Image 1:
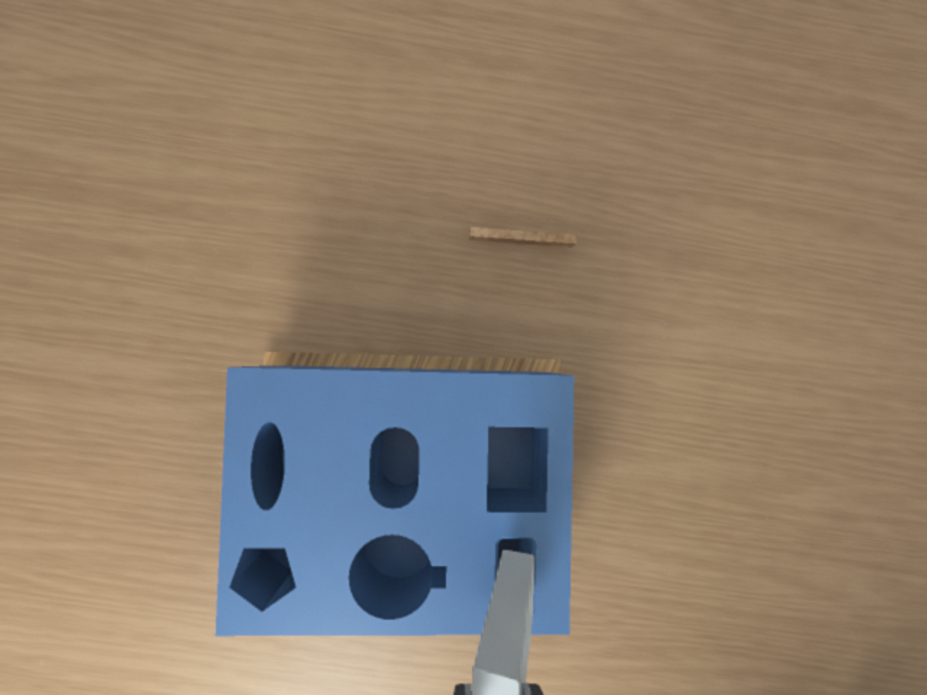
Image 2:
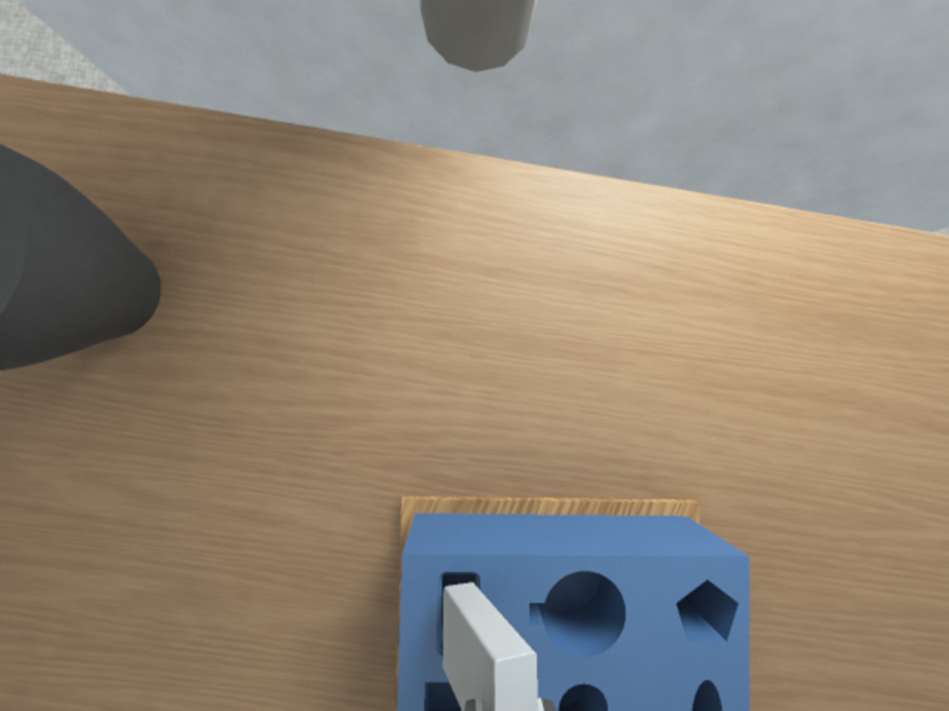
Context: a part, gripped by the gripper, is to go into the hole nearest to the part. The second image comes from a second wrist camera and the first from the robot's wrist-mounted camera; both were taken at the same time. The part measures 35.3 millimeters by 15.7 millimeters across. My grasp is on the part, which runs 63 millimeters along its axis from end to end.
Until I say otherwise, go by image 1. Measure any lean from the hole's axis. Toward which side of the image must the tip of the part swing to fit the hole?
Left
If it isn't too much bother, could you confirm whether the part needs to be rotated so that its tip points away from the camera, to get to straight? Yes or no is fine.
Yes
